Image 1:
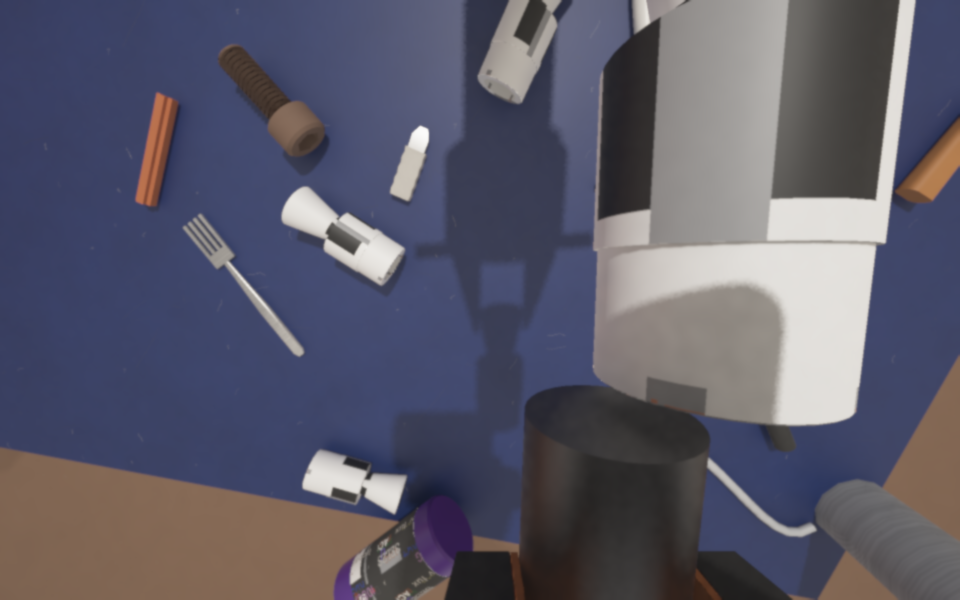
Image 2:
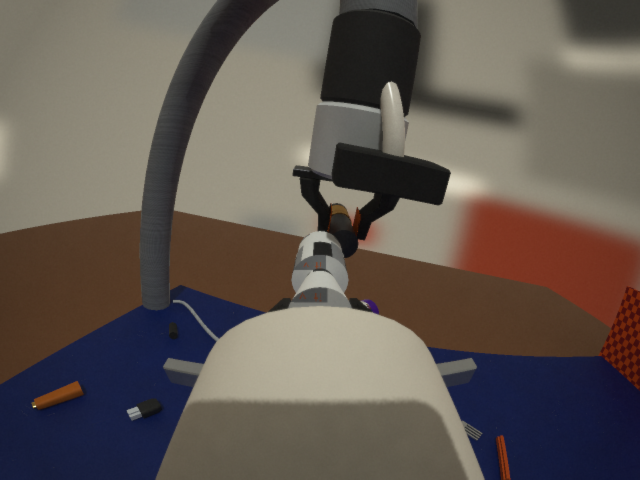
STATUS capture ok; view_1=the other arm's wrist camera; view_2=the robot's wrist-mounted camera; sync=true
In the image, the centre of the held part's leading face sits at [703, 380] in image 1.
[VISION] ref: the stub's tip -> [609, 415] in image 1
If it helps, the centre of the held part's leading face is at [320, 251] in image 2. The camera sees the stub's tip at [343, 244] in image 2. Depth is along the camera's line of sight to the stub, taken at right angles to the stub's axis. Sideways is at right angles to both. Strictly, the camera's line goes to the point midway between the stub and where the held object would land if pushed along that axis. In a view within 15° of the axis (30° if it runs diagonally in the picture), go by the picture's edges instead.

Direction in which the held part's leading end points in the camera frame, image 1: [0.00, 0.99, 0.11]
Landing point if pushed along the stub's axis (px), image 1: [701, 396]
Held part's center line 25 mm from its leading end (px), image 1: [715, 211]

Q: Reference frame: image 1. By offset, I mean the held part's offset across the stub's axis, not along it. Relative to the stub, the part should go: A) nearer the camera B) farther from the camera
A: A

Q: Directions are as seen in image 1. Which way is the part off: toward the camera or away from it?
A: Away from the camera, 14.3 mm.

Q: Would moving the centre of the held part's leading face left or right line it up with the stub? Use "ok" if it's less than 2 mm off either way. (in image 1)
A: Left

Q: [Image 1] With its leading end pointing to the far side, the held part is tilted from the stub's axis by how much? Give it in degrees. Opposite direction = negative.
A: -1
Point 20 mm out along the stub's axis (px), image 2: [345, 254]

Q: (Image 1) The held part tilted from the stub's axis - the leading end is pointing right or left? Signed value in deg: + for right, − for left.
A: 1
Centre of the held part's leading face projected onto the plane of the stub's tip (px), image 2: [320, 250]
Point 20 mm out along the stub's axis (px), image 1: [620, 263]

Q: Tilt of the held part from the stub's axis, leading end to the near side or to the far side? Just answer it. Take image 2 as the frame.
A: Near side

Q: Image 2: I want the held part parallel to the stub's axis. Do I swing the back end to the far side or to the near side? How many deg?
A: 2° to the near side

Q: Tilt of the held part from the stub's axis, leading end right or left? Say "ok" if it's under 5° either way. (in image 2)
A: ok
